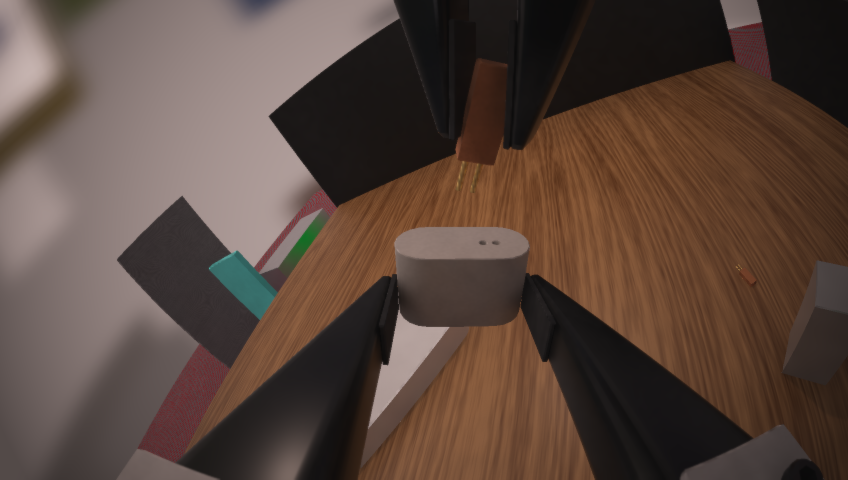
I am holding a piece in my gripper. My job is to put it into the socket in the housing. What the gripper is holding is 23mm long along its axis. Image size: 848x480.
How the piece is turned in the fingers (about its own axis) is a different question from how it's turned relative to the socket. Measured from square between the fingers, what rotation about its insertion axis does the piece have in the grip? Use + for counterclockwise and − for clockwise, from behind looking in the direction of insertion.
30.8°

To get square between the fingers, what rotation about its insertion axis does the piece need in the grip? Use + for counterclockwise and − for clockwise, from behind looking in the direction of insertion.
-30.8°

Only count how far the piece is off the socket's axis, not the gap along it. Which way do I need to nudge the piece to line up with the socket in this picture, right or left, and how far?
Right, 4.9 mm

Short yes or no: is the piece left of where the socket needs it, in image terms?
Yes

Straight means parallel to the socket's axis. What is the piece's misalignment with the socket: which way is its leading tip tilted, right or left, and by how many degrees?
Left, 12.2 degrees

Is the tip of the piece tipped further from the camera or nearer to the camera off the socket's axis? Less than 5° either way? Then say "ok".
Further

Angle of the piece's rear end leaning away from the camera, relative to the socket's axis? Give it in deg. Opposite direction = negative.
-11.8

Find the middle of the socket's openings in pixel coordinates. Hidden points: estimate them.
(489, 242)

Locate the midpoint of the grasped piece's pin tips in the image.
(465, 190)

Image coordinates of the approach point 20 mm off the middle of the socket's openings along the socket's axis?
(496, 137)

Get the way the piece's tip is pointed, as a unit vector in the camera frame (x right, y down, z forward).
[-0.16, 0.73, 0.67]

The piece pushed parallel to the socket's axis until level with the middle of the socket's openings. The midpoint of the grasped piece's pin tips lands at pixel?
(463, 243)

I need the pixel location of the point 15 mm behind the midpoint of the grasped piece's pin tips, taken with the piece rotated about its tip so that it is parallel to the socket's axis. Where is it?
(467, 104)
